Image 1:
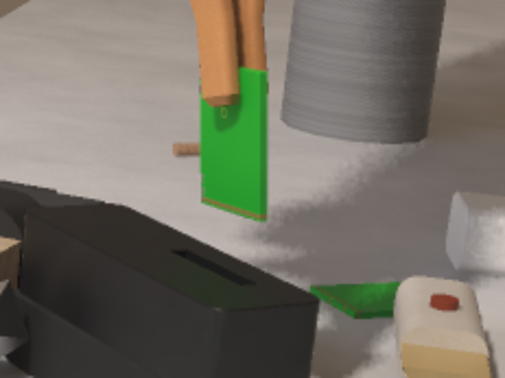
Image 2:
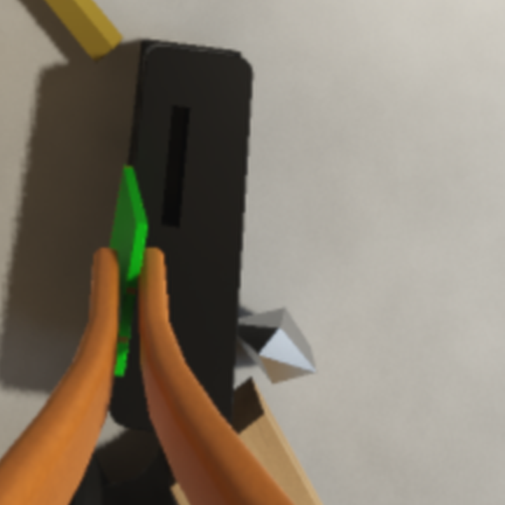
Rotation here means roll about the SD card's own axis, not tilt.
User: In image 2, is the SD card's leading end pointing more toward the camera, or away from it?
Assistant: Away
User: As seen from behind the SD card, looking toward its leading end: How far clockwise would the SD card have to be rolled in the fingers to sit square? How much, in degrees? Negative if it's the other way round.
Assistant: -11
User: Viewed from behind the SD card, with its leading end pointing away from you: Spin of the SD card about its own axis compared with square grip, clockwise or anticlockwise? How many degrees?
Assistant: Clockwise, 11°
